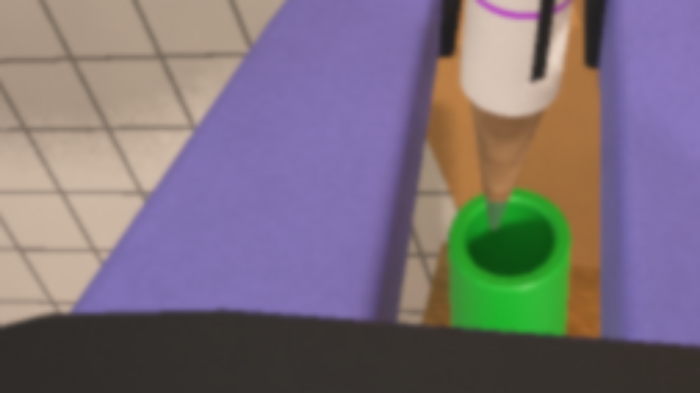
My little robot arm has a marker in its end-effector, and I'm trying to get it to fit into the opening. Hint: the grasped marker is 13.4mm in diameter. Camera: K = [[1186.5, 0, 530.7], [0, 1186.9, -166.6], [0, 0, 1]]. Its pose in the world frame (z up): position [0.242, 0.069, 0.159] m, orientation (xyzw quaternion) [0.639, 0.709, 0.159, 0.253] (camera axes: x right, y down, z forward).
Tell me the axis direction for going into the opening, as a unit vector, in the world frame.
[1.00, 0.04, 0.00]

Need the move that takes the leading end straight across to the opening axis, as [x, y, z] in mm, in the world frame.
[-0.1, 1.3, -6.5]

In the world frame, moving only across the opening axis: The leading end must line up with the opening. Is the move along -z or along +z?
-z

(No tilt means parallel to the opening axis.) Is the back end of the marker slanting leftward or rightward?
It slants rightward.

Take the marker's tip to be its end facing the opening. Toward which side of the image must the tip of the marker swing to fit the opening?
Right

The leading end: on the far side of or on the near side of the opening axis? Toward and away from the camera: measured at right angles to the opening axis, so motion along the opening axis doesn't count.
Near side

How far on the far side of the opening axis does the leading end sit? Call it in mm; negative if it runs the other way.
-6.2

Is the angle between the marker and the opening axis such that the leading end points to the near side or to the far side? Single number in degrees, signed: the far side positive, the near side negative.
-1

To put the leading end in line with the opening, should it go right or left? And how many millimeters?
Right, 2.4 mm

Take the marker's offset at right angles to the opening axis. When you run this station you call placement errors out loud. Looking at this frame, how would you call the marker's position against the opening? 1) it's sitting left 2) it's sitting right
1

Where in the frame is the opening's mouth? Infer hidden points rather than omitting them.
[509, 235]

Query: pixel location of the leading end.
[493, 225]

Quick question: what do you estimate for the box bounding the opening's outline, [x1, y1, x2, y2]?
[465, 199, 554, 273]

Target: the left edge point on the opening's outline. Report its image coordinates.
[465, 235]

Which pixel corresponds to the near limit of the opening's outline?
[509, 273]

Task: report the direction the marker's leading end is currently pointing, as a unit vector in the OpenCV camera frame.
[-0.09, 0.84, 0.54]

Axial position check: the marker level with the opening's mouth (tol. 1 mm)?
No

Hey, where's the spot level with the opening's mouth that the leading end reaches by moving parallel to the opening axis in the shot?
[493, 269]

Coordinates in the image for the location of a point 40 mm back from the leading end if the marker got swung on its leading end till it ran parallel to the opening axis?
[493, 22]

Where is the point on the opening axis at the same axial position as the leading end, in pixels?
[510, 191]

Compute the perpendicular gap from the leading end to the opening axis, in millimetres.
6.6 mm
